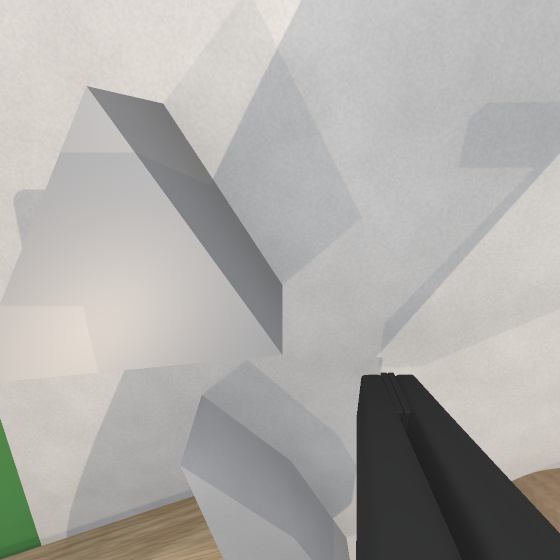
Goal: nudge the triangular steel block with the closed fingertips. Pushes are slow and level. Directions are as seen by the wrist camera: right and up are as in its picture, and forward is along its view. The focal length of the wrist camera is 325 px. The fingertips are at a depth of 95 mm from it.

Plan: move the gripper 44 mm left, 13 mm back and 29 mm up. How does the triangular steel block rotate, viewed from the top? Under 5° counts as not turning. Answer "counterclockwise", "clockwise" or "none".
counterclockwise
